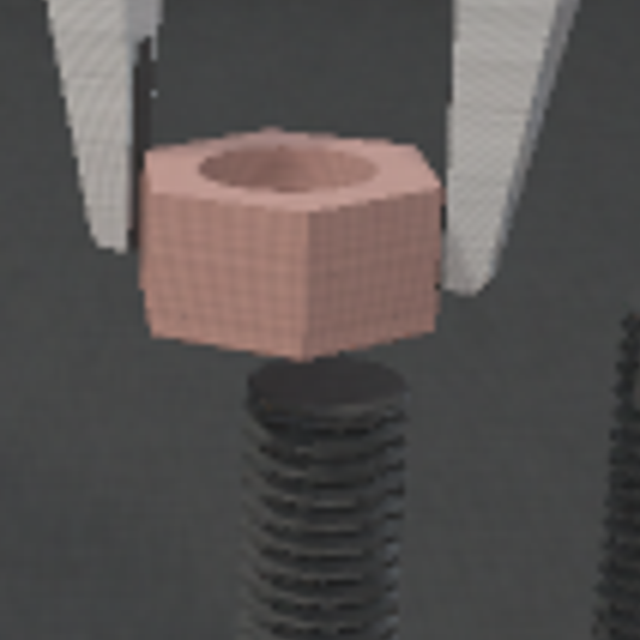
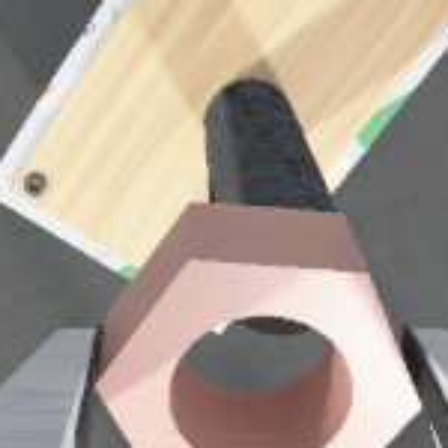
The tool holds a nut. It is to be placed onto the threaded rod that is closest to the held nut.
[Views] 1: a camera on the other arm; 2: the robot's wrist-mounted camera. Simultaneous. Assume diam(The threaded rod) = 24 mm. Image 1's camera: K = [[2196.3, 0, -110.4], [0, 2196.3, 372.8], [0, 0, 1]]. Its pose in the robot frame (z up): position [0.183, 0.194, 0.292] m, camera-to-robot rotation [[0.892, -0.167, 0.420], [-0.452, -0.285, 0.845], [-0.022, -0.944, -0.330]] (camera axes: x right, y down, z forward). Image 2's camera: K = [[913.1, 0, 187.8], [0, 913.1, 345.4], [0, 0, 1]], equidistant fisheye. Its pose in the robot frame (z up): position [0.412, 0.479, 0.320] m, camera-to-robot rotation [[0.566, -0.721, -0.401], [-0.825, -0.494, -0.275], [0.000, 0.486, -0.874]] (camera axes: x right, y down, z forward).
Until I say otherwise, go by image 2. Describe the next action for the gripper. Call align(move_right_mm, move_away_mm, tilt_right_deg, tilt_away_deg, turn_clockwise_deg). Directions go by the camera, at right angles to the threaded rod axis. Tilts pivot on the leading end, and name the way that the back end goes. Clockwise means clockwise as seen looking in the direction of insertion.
align(6.5, -1.9, 0, -1, 0)
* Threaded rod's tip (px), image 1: (328, 379)
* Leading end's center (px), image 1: (283, 308)
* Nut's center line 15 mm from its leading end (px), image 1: (286, 206)
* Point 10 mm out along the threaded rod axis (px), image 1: (331, 313)
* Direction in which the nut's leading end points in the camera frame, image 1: [0.03, 0.94, 0.34]
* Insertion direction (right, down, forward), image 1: [0.02, 0.94, 0.33]
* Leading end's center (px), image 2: (252, 324)
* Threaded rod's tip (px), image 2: (285, 275)
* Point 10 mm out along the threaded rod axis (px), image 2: (292, 303)
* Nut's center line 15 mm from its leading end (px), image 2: (258, 376)
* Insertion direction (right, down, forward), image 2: [0.00, -0.49, 0.87]
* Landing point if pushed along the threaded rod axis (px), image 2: (248, 293)
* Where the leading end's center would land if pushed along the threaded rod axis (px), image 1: (280, 380)

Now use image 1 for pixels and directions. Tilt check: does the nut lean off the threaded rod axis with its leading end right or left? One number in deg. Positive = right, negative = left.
1
